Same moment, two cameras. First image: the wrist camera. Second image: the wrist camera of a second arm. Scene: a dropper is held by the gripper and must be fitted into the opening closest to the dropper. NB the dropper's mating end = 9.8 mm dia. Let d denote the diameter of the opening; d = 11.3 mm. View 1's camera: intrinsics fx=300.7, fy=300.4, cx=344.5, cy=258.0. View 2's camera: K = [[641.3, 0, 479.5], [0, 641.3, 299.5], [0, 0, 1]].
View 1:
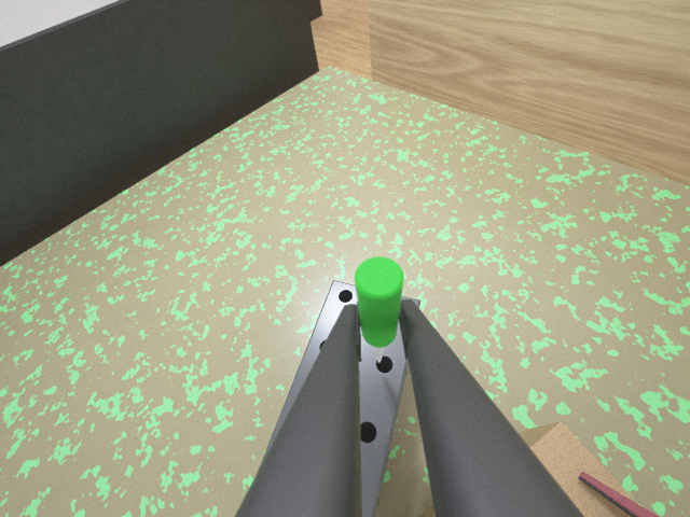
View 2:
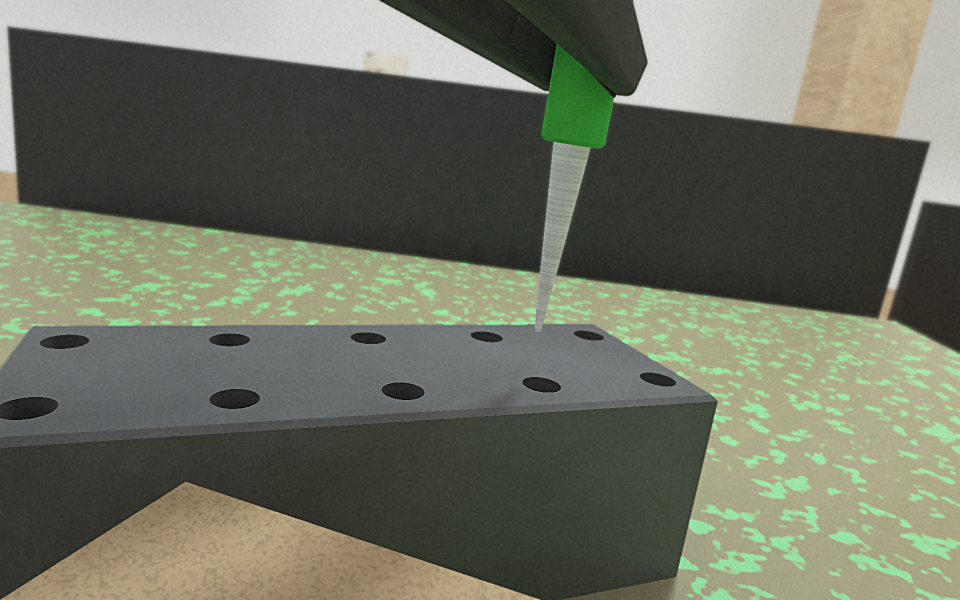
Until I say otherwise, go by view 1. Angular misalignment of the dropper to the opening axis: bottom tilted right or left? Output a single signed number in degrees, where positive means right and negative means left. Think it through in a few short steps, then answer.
Bottom at (379, 360)
50 mm back along its center line: (379, 332)
If it were straight, that would be at (375, 333)
The difference has a component of 3.9 px right
At about 2.06 px/mm, that's 3.9 / 2.06 = 1.9 mm
Its tail end leans asin(1.9 / 50) = 2° that way, so its bottom points left
So: -2
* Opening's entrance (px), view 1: (384, 364)
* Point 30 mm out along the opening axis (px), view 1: (383, 350)
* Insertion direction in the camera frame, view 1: [0.13, 0.55, 0.82]
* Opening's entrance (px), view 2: (541, 384)
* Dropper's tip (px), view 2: (537, 330)
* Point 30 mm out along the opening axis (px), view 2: (557, 284)
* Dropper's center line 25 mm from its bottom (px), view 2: (553, 245)
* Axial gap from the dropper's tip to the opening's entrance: 15.6 mm
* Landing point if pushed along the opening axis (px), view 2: (529, 381)
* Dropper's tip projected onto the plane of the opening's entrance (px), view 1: (379, 367)
